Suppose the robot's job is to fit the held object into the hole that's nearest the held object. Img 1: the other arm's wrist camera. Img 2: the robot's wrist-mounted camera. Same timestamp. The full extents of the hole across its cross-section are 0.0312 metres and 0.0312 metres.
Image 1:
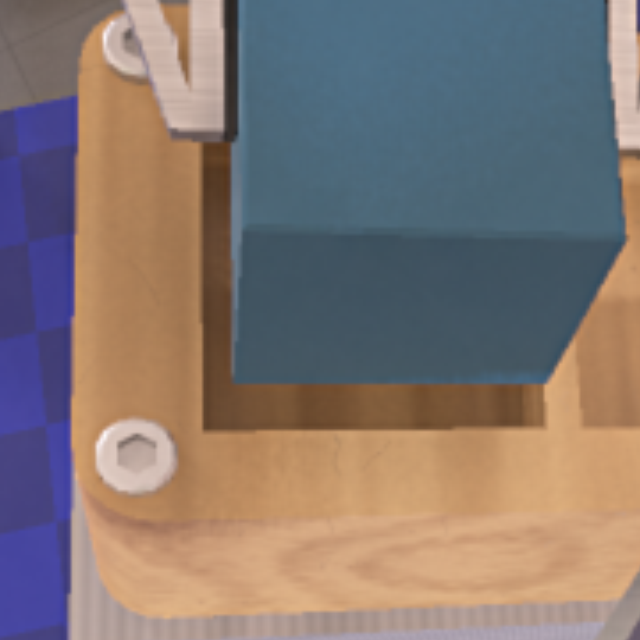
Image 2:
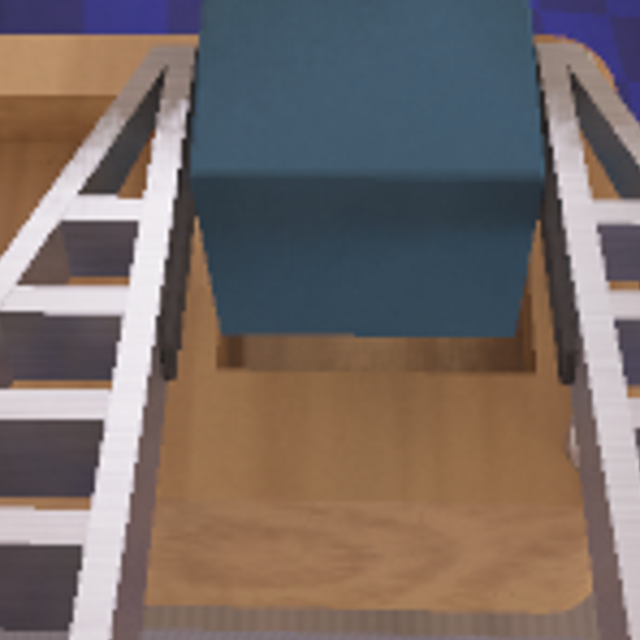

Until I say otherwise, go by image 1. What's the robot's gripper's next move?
It's lined up and straight, so guide it straight in.
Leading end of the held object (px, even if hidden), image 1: (388, 243)
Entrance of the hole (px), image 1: (373, 273)
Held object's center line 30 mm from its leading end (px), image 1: (428, 80)
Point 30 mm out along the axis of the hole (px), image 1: (409, 122)
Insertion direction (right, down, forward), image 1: [-0.28, 0.33, 0.90]
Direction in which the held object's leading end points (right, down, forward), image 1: [-0.28, 0.33, 0.90]
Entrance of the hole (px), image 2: (374, 225)
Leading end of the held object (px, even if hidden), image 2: (366, 205)
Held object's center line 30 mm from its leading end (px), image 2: (365, 42)
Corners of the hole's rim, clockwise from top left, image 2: (231, 96), (515, 96), (536, 374), (215, 370)
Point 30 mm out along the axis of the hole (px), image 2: (374, 71)
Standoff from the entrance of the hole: 5.7 mm
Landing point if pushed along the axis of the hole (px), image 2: (366, 230)
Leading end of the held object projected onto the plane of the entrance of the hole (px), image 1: (382, 268)
